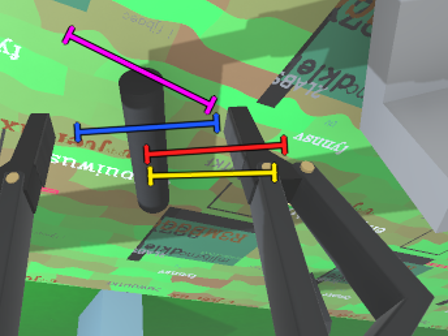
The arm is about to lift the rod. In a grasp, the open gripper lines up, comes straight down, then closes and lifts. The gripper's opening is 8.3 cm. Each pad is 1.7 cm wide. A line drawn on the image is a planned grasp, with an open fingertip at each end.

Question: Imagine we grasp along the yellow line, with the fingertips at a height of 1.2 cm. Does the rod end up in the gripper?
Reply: No
